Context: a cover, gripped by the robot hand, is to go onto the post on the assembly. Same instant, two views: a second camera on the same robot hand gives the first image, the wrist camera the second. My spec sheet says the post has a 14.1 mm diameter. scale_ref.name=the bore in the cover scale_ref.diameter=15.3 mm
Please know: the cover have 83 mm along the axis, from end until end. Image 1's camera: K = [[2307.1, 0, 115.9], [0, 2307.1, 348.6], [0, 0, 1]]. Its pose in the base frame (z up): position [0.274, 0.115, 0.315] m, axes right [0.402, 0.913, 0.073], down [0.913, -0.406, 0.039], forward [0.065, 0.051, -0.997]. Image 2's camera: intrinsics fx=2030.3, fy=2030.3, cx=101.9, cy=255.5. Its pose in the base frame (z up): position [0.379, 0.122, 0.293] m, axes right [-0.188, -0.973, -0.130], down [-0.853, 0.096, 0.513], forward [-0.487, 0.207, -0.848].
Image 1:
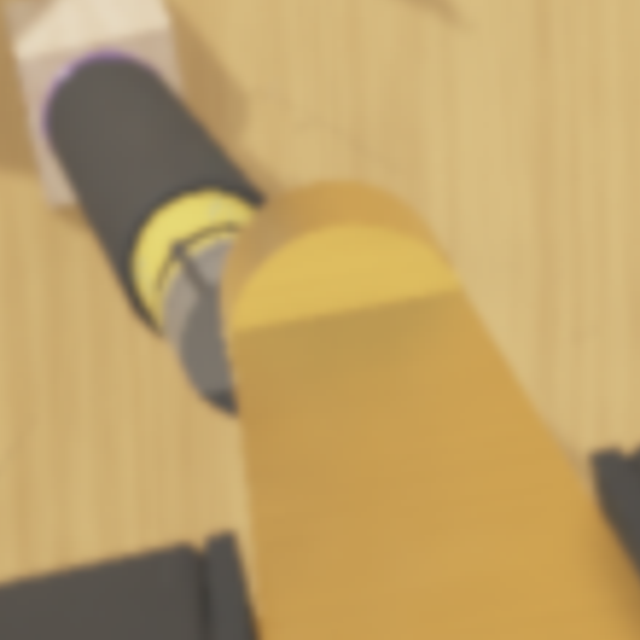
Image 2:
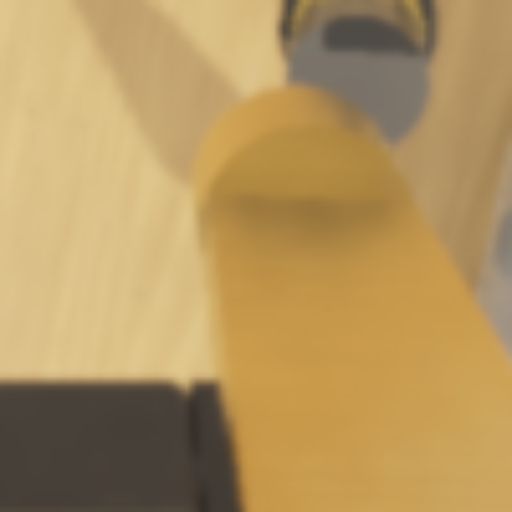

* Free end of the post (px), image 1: [259, 344]
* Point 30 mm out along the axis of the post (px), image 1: [332, 453]
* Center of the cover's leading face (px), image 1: [334, 291]
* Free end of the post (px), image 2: [356, 85]
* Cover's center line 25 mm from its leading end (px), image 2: [320, 265]
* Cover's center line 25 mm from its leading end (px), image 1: [366, 386]
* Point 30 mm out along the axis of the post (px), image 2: [354, 161]
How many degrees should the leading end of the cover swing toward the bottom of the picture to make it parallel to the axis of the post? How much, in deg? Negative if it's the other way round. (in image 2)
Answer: 0
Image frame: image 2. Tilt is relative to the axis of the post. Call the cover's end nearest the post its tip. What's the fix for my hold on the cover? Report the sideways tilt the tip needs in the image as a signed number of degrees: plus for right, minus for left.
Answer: 7°
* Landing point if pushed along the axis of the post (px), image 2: [296, 152]
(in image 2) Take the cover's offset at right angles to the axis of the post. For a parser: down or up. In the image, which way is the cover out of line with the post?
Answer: down
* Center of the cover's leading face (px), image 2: [292, 183]
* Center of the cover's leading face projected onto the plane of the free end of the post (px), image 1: [304, 255]
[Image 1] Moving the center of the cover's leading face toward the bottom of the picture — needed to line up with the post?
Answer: Yes
